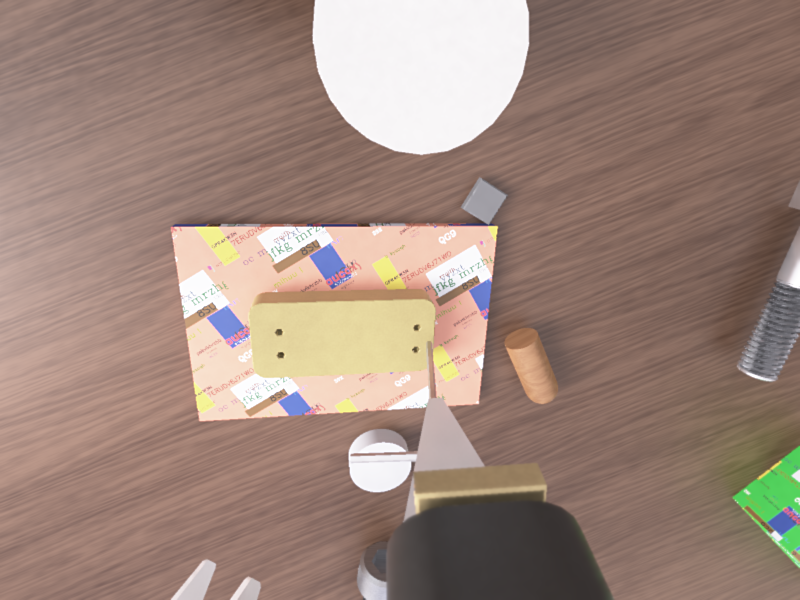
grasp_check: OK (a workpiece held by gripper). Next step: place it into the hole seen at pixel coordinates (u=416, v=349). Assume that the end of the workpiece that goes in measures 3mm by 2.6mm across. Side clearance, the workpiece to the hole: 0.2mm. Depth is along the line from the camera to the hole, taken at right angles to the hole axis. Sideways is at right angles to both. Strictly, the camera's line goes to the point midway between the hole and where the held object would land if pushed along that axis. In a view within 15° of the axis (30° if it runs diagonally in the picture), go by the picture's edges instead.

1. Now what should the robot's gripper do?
Swing the workpiece's tail end 9 degrees right and 4 degrees to the far side, pivoting on its tip. Twist it 5 degrees clockwise, as seen from its tail end. Move the workpiece 6.7 mm left and 1.8 mm to the far side. Then push it straight in.

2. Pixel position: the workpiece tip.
(428, 343)

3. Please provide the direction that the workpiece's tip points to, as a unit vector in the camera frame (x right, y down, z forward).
[0.02, -0.36, 0.93]

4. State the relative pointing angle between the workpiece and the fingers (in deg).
3 degrees

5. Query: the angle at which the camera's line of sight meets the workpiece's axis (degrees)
27 degrees

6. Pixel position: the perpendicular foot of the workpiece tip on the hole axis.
(417, 351)

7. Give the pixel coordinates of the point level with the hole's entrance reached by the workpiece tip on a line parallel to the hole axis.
(428, 341)

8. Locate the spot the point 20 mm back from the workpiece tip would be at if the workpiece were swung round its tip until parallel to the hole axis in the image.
(438, 364)
